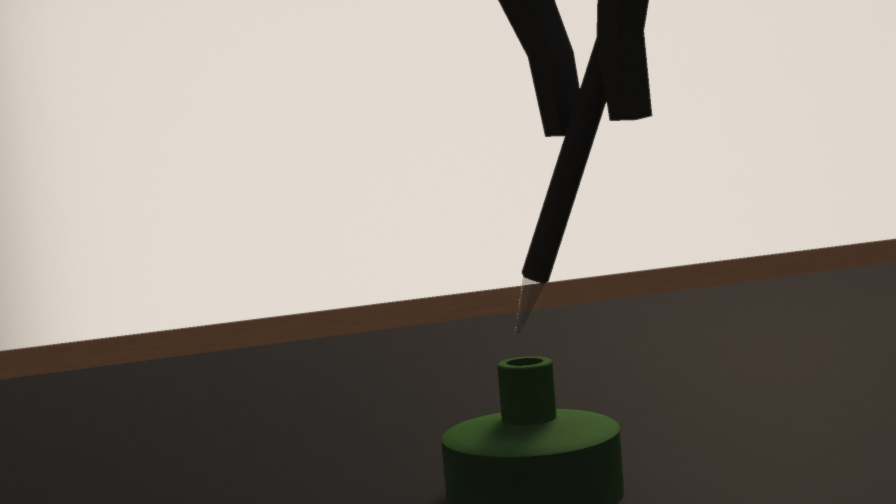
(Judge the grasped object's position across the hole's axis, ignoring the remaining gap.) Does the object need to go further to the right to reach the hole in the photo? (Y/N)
Y

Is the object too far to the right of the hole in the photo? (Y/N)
N

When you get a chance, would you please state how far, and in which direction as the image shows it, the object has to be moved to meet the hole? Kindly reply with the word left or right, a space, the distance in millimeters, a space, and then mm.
right 1.6 mm

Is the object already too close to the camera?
Yes

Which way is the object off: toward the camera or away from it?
Toward the camera, 5.1 mm.

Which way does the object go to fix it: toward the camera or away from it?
Away from the camera, 5.1 mm.

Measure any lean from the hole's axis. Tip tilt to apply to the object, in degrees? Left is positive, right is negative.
-22°

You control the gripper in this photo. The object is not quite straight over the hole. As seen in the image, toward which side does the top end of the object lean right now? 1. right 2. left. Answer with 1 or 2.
1

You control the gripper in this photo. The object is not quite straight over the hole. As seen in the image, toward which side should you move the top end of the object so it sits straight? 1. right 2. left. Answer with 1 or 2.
2
